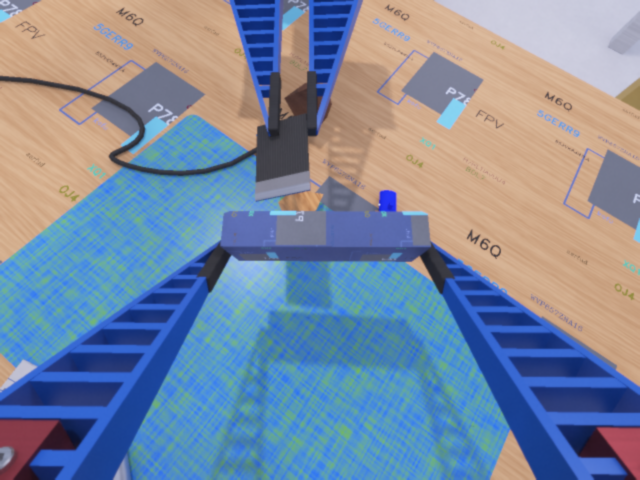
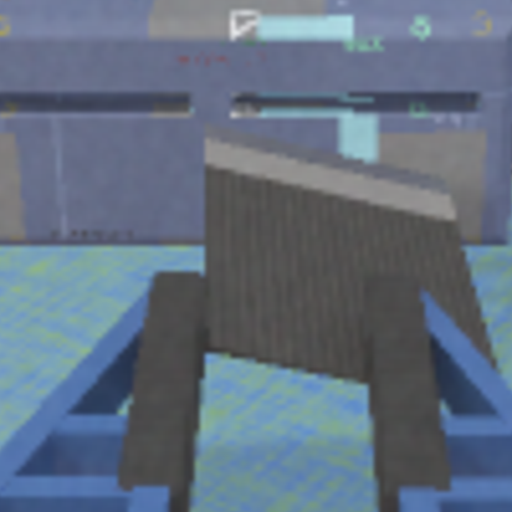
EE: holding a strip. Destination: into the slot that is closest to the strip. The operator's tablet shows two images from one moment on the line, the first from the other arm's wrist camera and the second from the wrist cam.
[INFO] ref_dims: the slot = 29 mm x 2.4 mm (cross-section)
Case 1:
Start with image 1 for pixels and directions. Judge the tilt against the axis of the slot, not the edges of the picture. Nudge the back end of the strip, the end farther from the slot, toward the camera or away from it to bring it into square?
Toward the camera
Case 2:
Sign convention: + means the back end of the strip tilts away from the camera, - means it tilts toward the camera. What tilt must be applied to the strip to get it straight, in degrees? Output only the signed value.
-6
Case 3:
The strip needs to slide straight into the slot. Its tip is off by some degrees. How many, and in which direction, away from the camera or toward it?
6 degrees, toward the camera.
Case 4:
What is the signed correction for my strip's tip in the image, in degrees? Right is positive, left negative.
-3°
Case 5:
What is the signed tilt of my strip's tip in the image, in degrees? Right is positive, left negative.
3°
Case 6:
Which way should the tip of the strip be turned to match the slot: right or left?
Left
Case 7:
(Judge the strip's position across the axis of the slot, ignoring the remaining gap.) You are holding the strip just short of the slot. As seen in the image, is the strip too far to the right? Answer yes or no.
Yes
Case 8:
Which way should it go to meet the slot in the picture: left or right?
Left
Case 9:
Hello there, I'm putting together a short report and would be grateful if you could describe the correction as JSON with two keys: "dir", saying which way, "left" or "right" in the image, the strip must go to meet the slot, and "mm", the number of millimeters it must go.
{"dir": "left", "mm": 4}
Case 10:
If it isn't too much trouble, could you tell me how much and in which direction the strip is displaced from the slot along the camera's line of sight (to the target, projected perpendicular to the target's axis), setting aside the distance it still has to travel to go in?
1 mm away from the camera
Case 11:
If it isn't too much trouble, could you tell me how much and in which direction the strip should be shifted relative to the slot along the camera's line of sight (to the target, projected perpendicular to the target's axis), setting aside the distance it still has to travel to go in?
1 mm toward the camera
